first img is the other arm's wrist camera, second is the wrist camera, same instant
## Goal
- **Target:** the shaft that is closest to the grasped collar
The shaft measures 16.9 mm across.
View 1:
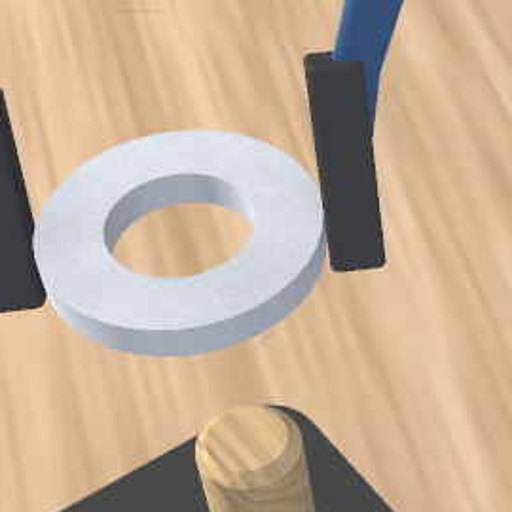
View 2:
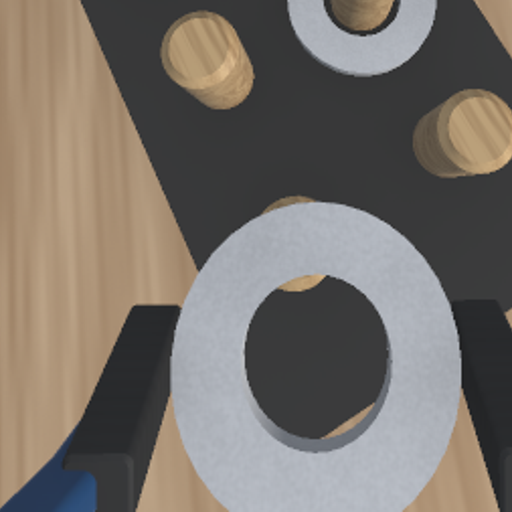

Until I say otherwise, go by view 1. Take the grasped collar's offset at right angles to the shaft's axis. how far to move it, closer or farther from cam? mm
closer, 13.3 mm
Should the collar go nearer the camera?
Yes
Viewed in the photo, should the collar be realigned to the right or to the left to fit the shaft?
Right
